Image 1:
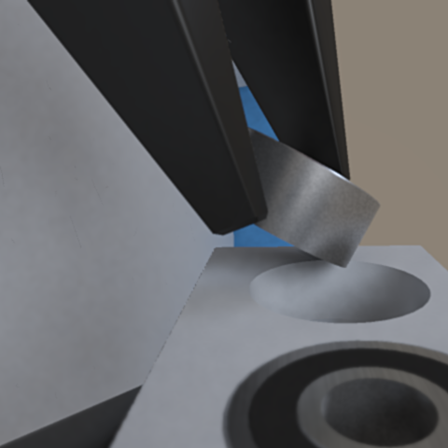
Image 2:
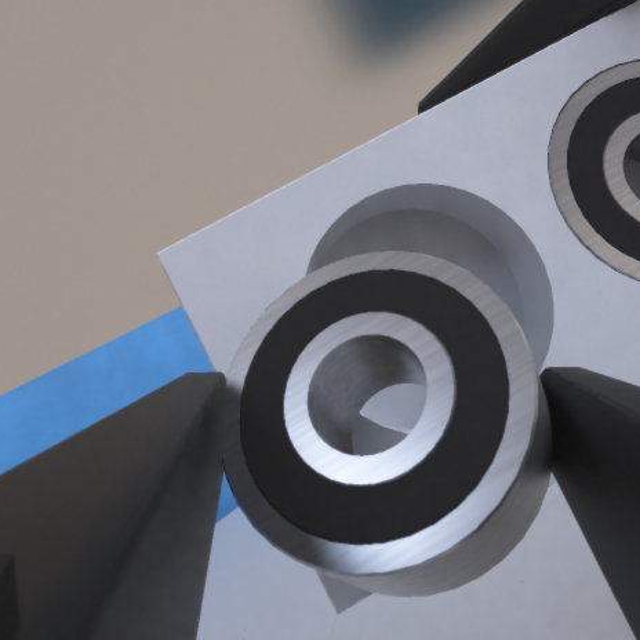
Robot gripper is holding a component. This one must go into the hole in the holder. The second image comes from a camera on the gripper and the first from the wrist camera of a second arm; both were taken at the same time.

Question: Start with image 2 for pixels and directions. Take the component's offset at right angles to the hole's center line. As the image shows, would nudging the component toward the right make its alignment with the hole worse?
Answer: No

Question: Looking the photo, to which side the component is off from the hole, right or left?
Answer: Left

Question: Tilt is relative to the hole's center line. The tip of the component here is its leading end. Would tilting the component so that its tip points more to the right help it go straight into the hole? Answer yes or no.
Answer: no

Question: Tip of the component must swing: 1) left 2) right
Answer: 1

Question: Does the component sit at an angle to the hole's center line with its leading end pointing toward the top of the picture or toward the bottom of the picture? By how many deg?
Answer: 21 deg down

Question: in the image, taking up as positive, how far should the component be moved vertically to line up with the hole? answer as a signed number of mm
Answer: +20 mm

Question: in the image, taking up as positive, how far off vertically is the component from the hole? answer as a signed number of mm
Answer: -20 mm
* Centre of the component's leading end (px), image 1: (274, 228)
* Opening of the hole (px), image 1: (338, 286)
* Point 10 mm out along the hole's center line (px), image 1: (339, 243)
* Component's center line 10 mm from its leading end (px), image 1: (293, 192)
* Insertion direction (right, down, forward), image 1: [0.00, 0.94, 0.33]
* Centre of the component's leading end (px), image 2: (403, 435)
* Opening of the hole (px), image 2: (427, 304)
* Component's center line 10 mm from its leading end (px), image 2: (382, 411)
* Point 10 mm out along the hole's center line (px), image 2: (437, 296)
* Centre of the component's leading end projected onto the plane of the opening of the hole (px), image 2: (396, 431)
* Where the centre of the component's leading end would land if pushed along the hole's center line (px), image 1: (275, 267)
